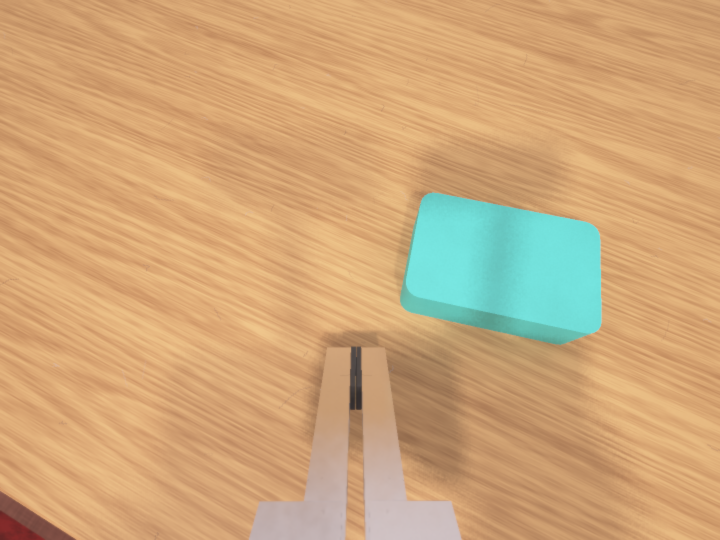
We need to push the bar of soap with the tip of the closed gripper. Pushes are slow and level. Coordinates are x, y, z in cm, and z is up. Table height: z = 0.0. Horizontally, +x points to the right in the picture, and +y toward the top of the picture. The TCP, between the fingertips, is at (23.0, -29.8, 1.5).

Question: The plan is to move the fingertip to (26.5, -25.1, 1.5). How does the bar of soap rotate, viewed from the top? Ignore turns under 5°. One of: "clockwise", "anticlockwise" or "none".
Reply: clockwise
